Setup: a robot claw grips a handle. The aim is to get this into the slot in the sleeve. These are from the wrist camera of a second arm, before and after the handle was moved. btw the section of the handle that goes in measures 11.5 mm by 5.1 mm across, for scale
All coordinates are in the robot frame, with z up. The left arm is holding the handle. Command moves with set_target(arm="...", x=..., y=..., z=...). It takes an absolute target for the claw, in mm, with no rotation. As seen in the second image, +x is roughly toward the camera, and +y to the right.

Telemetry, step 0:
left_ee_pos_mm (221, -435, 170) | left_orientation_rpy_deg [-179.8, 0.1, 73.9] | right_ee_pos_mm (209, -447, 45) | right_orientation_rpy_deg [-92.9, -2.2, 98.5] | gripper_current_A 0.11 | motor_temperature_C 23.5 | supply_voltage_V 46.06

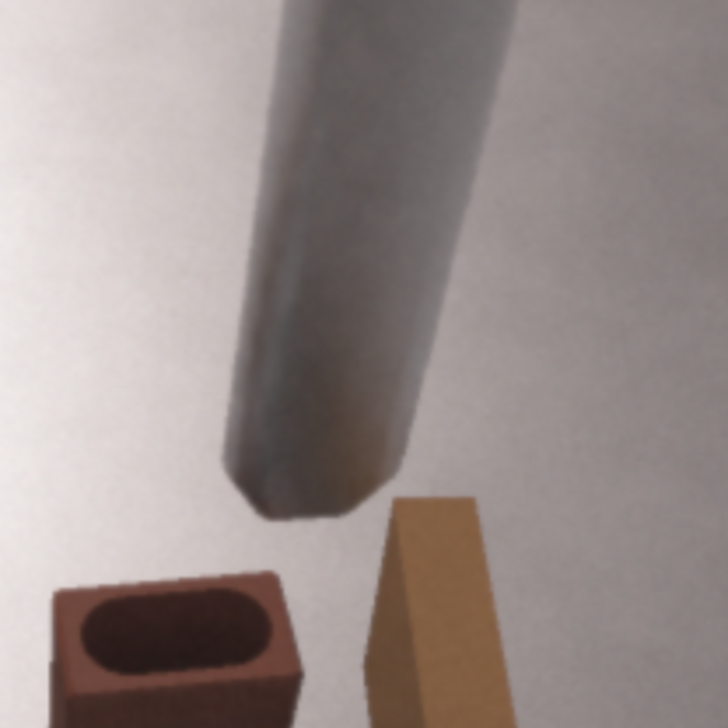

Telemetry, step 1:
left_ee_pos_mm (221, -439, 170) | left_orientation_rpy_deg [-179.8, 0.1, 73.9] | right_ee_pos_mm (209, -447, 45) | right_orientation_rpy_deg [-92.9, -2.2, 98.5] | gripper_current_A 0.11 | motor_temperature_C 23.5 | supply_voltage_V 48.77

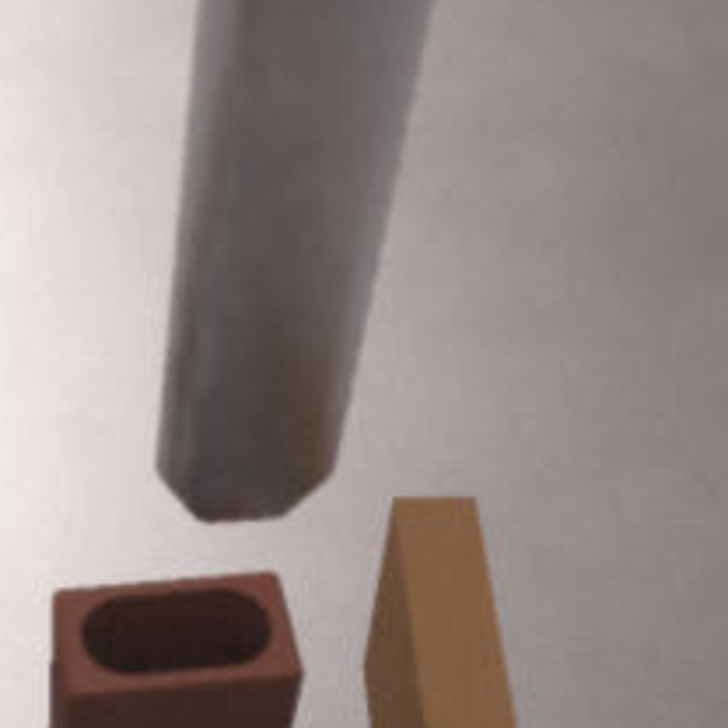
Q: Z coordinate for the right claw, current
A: 45
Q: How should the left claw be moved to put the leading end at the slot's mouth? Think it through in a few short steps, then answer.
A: Now at (221, -439, 170)
Move by (3, -3, -11)
x: 221 + 3 = 224
y: -439 - 3 = -442
z: 170 - 11 = 159
Answer: set_target(arm="left", x=224, y=-442, z=159)
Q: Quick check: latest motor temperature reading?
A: 23.5 C
